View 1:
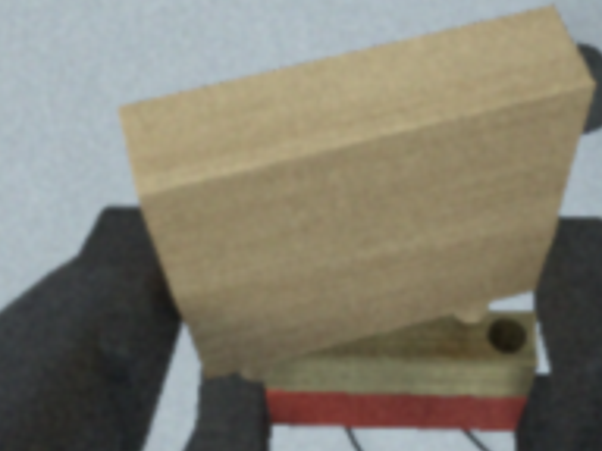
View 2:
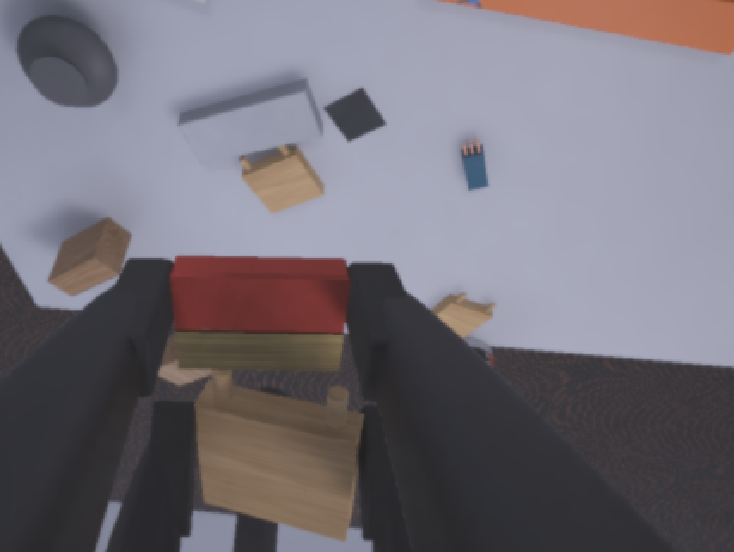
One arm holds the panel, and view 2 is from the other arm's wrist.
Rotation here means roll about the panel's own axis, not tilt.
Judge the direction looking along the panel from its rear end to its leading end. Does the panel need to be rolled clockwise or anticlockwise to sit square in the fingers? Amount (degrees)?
Clockwise, 17°
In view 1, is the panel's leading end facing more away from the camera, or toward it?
Away
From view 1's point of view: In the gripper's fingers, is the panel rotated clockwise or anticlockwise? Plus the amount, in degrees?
Anticlockwise, 17°
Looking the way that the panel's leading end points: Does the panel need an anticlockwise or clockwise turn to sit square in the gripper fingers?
Clockwise
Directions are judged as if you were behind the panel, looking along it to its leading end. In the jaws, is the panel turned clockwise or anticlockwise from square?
Anticlockwise
